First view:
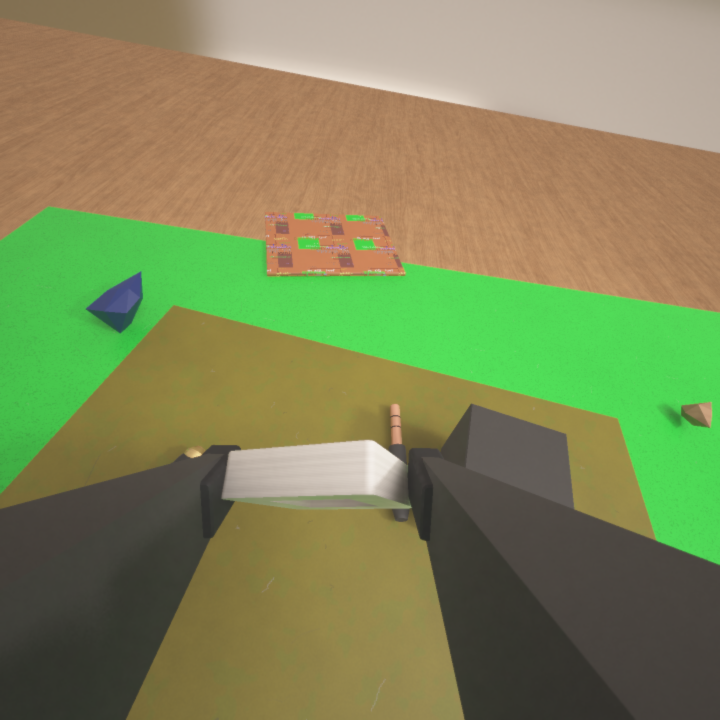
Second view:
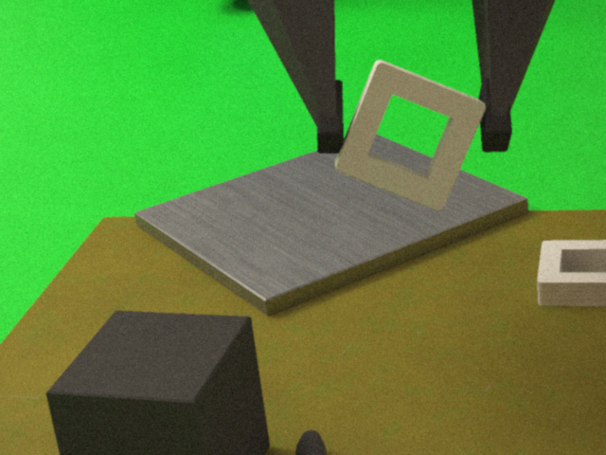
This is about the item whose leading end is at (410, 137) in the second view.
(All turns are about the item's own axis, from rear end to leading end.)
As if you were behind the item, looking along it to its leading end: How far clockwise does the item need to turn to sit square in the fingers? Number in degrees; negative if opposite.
22

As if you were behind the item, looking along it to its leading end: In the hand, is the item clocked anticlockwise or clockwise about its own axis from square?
Anticlockwise

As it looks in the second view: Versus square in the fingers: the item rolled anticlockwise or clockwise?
Clockwise

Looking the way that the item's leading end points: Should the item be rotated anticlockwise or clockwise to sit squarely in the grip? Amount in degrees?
22° clockwise
